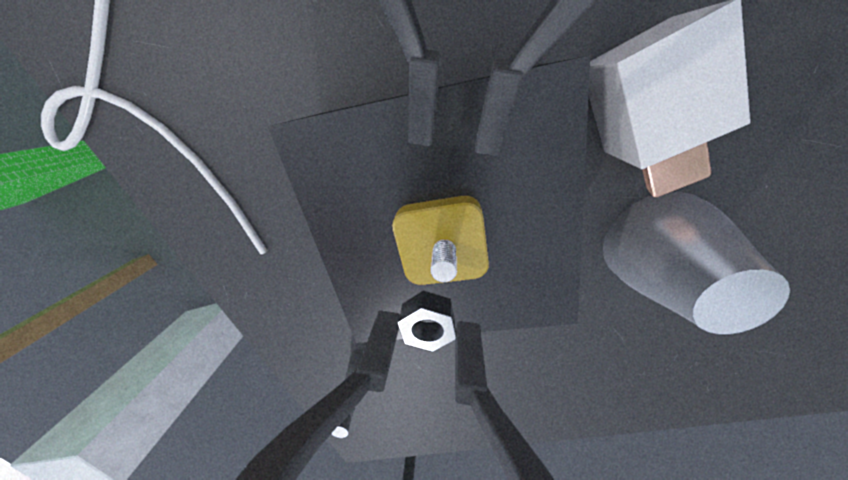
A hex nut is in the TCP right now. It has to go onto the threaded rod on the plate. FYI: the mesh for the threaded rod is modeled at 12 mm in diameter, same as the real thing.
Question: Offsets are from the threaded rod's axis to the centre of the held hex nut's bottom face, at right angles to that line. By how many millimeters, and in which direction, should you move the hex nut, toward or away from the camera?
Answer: 3.7 mm toward the camera

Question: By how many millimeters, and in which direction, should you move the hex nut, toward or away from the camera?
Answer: 3.7 mm toward the camera

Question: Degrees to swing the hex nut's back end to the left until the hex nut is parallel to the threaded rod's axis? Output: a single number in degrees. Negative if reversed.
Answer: 1

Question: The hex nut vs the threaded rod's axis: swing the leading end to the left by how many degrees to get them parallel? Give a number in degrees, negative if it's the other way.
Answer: -1

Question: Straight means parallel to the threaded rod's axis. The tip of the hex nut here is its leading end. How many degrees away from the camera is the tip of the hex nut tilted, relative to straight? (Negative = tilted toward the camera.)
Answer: -3°

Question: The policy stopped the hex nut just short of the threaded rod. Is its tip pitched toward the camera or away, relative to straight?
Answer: Its tip is pitched toward the camera.

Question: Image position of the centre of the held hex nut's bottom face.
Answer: [428, 310]

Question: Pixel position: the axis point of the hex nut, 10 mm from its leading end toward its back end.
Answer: [427, 330]

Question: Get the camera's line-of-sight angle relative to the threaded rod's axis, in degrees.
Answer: 34

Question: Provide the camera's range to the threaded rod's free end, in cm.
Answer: 13.8 cm

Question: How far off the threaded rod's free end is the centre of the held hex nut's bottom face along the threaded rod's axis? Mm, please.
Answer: 22.7 mm

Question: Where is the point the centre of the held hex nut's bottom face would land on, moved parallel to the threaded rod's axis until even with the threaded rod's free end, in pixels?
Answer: [431, 277]
